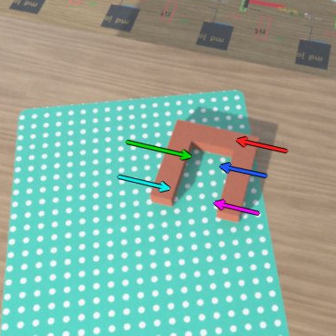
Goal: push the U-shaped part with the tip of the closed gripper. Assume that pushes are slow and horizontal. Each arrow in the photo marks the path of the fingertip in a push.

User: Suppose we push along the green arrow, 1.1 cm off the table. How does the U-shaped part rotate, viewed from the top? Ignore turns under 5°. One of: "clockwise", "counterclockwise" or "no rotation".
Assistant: no rotation
